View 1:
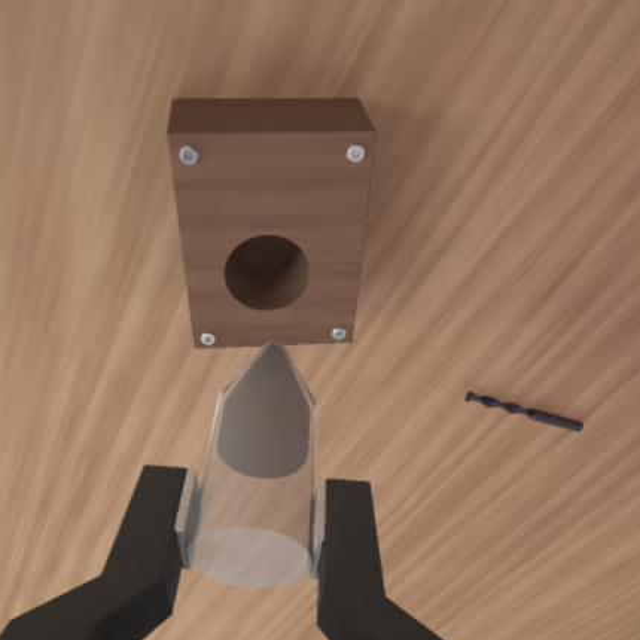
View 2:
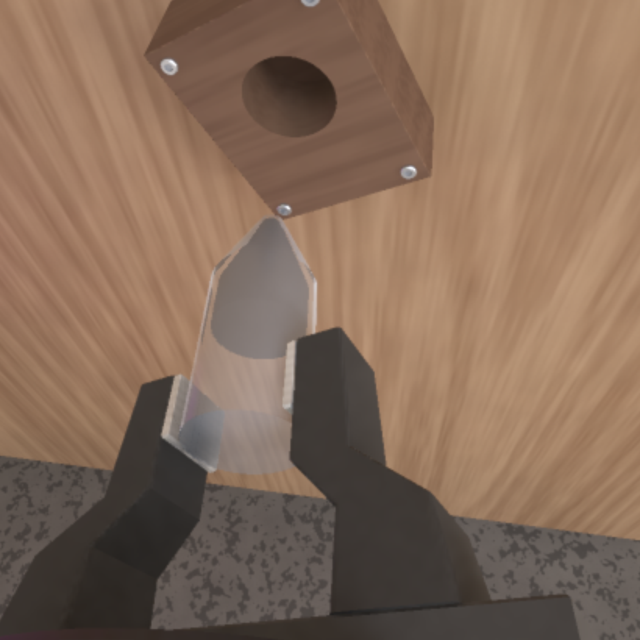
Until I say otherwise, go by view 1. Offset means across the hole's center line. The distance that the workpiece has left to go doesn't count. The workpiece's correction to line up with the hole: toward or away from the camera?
Away
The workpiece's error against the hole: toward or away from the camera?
Toward
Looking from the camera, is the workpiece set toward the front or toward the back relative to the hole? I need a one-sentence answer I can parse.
It is set toward the front.
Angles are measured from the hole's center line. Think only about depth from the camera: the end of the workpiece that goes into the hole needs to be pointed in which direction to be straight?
Away from the camera
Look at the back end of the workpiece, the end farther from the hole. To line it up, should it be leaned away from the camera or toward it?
Toward it
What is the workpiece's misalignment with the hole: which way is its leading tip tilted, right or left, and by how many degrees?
Right, 9 degrees
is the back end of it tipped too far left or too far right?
left
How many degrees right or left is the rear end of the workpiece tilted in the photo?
9° left.
